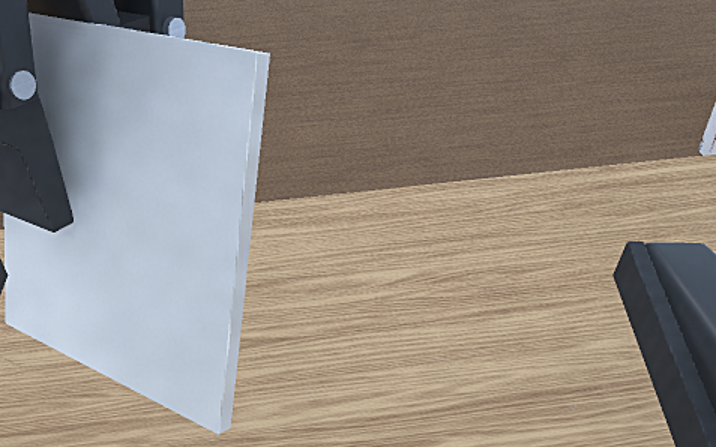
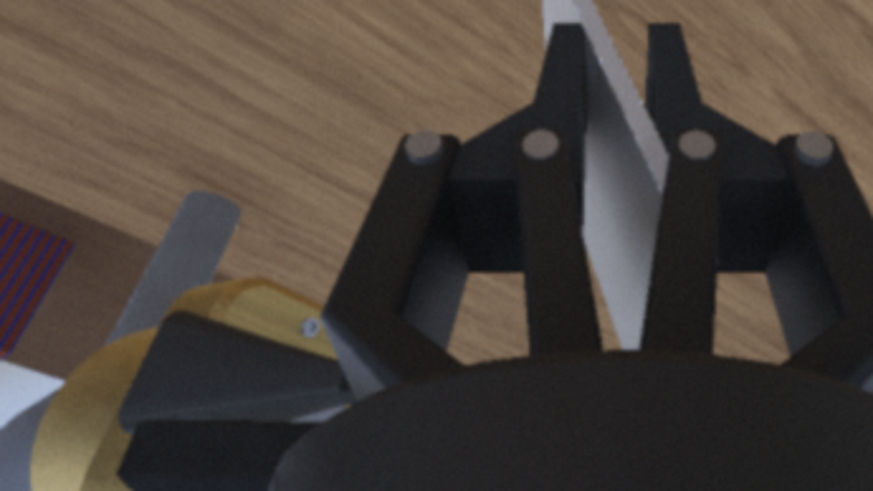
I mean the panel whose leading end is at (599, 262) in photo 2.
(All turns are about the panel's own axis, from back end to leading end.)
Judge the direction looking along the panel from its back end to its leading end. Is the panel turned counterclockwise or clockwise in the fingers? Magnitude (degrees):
counterclockwise, 17.8 degrees
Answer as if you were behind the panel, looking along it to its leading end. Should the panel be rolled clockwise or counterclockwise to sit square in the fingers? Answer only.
clockwise
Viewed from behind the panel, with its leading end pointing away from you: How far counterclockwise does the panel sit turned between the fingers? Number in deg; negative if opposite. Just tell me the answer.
17.8
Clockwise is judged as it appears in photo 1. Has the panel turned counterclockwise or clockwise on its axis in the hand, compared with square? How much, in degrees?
clockwise, 17.8 degrees
